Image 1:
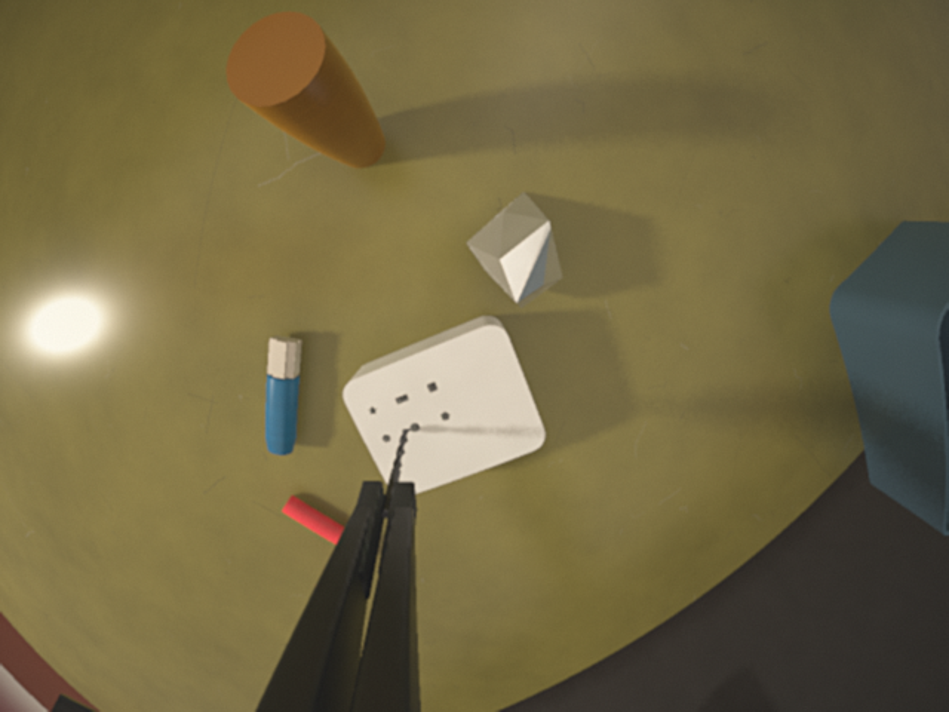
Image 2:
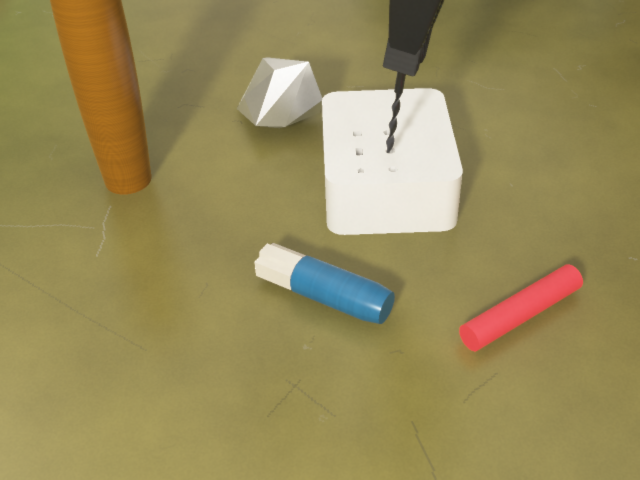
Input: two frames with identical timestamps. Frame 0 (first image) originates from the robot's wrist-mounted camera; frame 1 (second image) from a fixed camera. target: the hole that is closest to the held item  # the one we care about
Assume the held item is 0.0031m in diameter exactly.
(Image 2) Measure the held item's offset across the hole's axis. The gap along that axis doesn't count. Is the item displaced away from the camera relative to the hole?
No

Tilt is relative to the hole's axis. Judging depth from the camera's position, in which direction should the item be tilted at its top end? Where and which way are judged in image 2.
Away from the camera's position

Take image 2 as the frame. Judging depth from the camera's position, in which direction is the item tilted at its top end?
Toward the camera's position

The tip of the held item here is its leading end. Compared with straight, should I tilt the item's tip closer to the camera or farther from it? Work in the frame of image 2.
Closer to the camera.

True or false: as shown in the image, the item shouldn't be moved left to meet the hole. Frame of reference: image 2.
True

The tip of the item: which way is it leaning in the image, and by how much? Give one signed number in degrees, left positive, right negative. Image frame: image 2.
6°
